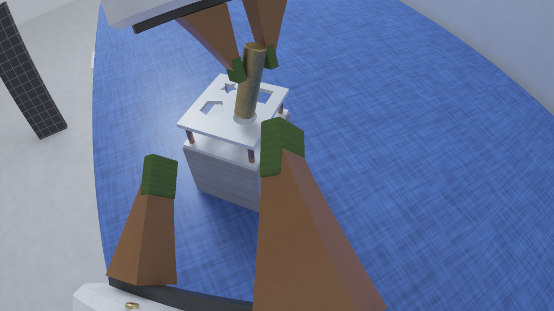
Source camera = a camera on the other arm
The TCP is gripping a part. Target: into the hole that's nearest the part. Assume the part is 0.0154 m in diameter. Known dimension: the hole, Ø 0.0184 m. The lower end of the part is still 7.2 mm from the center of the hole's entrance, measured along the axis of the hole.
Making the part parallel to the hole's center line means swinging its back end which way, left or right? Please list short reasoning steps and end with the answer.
Lower end at (244, 113)
50 mm back along its center line: (254, 52)
If it were straight, that would be at (238, 56)
The difference has a component of 17.2 px right
At about 1.54 px/mm, that's 17.2 / 1.54 = 11.2 mm
Its back end leans asin(11.2 / 50) = 13° that way, so its lower end points left
Answer: Left
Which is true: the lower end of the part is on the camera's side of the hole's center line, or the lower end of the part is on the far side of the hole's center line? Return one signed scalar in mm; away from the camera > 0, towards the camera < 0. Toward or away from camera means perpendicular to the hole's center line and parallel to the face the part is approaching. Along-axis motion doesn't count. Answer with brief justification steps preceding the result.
Lower end at (244, 113), hole at (244, 116)
Gap along the axis ≈ 7.2 mm
Pushed straight in, it lands at (245, 120)
Its miss has a component of 4.3 px towards the camera
Scale that way ≈ 0.89 px/mm
Offset = 4.3 / 0.89 = 4.8 mm
Answer: -4.8
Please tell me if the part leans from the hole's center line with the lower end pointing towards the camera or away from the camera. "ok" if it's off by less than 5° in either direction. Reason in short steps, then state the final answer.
If it were straight, the part would be seen about 48° from end-on
It's seen about 57° from end-on
Its back end leans 57 - 48 = 9° away from the camera, so its lower end points towards the camera
Answer: Towards
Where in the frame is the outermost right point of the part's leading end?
(253, 114)
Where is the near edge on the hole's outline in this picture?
(245, 124)
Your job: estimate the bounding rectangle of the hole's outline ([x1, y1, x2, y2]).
[233, 108, 256, 124]
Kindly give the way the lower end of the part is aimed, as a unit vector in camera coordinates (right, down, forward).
[-0.19, 0.75, 0.63]
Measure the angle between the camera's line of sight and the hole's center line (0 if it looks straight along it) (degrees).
47°
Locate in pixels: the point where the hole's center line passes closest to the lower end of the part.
(244, 109)
